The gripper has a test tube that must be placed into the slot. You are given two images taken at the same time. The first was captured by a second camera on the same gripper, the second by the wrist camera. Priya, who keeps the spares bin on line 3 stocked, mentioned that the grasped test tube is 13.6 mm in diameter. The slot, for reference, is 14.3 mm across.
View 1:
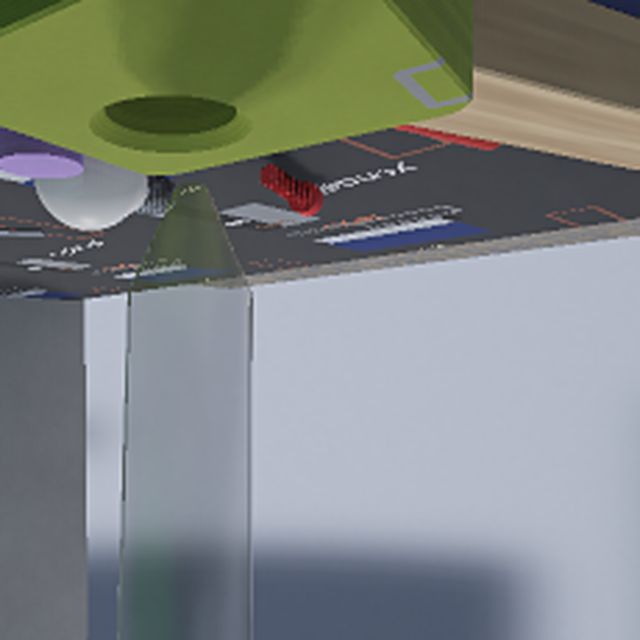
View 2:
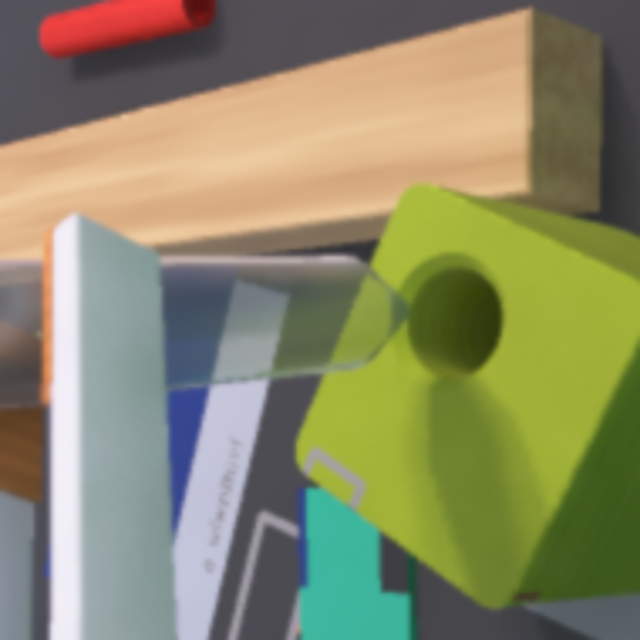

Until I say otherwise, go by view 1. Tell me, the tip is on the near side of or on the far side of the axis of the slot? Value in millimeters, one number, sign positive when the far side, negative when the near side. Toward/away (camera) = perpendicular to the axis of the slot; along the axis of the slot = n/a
+2.3
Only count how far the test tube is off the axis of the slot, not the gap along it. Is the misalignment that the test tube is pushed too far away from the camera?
Yes
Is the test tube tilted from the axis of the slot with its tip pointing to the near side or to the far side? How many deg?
far side, 8.3°
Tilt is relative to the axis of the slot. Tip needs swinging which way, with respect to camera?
Toward the camera.
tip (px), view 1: [191, 188]
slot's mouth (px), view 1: [171, 127]
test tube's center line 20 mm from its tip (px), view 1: [189, 365]
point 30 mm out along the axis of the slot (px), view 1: [173, 404]
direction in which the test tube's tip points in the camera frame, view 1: [0.01, -0.99, 0.14]
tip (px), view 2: [398, 310]
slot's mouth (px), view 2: [446, 321]
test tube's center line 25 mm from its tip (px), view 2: [276, 317]
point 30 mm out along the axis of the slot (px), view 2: [286, 300]
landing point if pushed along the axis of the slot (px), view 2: [426, 314]
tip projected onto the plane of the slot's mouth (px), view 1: [191, 134]
